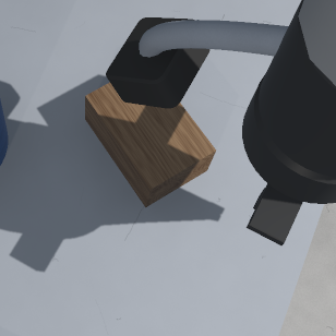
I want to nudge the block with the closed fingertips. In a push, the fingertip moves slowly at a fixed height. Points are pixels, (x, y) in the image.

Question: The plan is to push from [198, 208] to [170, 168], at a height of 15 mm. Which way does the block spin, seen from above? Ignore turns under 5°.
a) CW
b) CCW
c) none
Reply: c

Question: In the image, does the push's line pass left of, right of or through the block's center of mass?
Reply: Through it

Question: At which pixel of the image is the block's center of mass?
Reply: [147, 133]
